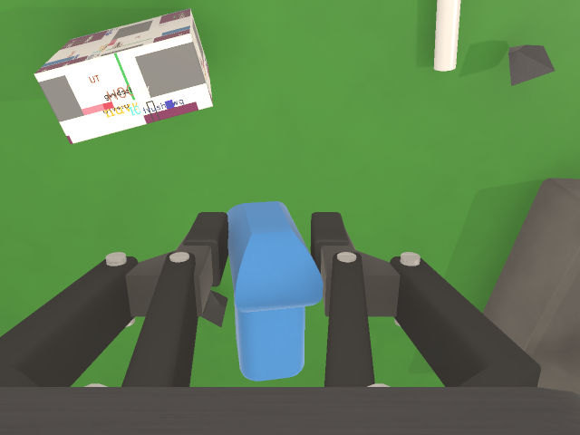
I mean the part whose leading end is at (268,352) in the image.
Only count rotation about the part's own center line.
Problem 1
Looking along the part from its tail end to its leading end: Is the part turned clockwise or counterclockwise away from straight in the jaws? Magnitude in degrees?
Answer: 10° counterclockwise
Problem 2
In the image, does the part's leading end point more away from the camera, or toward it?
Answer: Away
